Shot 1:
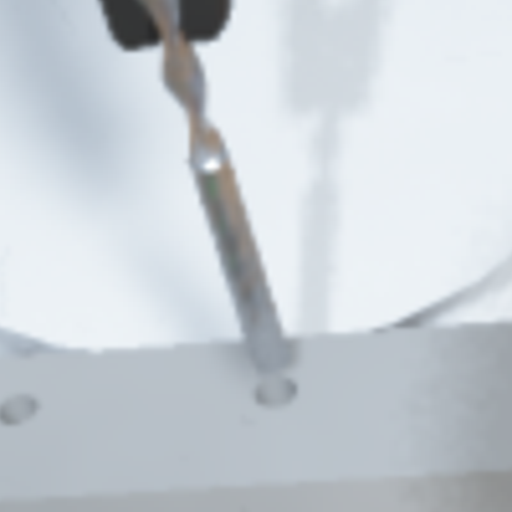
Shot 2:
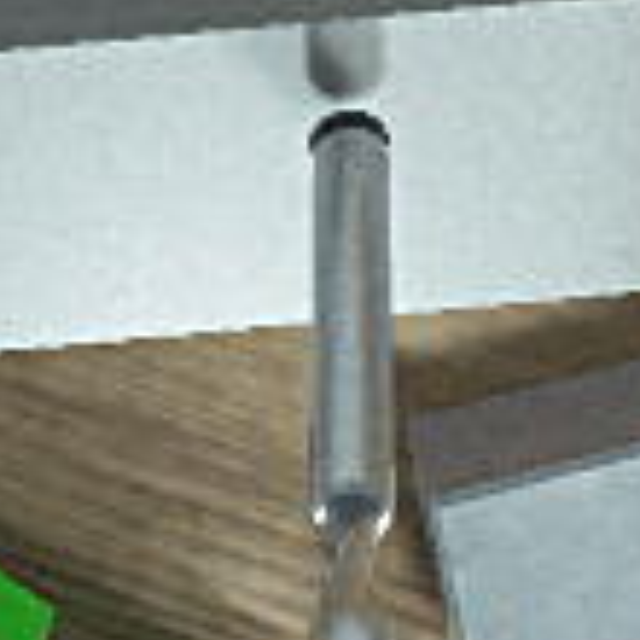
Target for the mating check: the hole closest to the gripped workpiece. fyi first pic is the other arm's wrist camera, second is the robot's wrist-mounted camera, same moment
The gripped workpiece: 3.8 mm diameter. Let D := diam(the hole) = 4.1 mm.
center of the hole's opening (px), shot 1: (275, 392)
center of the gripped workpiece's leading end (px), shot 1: (272, 362)
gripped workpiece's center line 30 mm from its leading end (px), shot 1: (193, 110)
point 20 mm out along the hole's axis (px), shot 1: (238, 228)
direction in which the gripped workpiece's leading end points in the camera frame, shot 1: [0.25, 0.83, 0.50]
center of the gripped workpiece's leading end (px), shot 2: (351, 153)
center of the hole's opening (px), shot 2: (348, 141)
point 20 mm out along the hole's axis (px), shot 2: (377, 418)
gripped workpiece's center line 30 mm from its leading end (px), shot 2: (351, 600)
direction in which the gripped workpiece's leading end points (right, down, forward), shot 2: [0.00, -0.58, 0.81]
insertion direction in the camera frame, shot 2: [-0.06, -0.58, 0.81]
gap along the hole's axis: 2.5 mm
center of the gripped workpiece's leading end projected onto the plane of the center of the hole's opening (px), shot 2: (348, 121)
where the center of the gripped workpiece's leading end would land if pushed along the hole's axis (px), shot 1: (277, 382)
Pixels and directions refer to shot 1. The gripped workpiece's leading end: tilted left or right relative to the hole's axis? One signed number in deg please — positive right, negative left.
+4
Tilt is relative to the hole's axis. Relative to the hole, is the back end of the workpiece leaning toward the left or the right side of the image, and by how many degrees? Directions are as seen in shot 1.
Toward the left side, 4 degrees
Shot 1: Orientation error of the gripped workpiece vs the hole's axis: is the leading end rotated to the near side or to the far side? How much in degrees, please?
near side, 1°
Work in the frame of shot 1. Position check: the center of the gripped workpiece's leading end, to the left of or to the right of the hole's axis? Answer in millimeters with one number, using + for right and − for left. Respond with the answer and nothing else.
+0.3
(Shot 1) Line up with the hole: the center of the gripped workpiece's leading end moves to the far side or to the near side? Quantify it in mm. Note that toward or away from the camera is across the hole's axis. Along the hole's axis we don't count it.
near side, 1.3 mm
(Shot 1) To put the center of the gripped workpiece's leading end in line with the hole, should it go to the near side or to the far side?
near side
